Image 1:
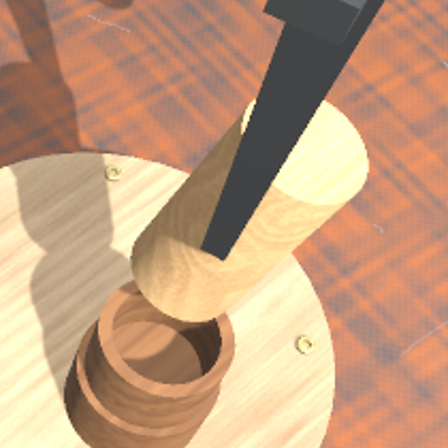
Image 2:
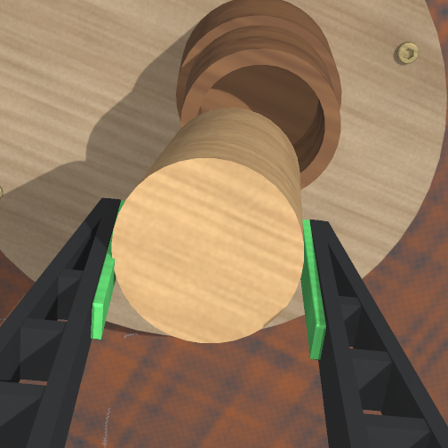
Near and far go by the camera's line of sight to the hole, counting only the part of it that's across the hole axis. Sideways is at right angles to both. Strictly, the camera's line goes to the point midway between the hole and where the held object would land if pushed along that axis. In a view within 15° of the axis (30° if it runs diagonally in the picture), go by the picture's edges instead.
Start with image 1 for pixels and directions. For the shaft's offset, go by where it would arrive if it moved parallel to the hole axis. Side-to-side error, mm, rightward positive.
-3.1 mm
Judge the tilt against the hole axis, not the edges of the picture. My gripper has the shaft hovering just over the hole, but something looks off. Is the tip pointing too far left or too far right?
Too far left.
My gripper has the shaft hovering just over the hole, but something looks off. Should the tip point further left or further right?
Further right.
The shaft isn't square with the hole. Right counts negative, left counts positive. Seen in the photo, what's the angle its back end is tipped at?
-11.0°
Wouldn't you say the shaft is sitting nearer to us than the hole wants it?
No
